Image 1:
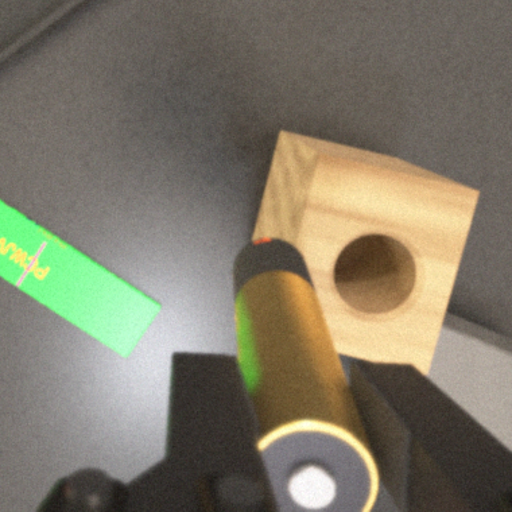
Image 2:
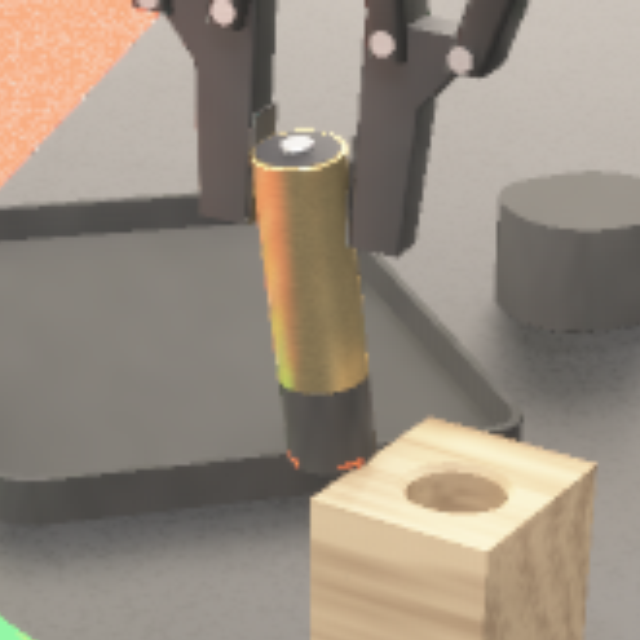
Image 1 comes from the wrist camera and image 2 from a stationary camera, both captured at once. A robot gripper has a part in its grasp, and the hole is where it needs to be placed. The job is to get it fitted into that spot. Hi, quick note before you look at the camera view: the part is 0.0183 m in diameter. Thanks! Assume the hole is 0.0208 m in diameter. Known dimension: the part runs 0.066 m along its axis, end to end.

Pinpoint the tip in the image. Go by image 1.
[269, 271]

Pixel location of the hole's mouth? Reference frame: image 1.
[376, 276]

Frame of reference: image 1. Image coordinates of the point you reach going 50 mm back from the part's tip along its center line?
[296, 409]

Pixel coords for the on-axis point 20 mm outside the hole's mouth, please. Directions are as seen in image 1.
[409, 309]

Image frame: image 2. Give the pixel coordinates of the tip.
[332, 453]

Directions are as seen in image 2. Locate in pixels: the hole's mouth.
[456, 487]

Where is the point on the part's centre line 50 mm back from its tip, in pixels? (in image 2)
[306, 224]

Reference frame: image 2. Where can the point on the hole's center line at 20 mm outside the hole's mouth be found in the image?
[460, 395]

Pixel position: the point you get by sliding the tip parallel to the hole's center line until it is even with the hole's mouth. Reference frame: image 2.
[332, 462]

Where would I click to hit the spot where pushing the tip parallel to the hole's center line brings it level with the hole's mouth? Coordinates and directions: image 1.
[268, 268]

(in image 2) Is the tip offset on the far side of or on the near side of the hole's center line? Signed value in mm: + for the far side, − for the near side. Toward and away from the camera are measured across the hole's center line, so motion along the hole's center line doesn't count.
9.1

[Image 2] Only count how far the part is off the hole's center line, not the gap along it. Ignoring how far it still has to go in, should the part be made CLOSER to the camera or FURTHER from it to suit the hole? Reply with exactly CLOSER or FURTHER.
CLOSER

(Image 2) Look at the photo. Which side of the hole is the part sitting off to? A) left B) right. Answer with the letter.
A

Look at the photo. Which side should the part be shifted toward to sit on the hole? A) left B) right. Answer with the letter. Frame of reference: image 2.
B

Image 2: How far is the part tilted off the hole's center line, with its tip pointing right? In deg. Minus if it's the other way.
6

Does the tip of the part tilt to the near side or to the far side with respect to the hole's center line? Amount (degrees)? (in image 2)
Far side, 5 degrees

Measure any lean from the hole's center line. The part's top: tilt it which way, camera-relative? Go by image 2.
Away from the camera.
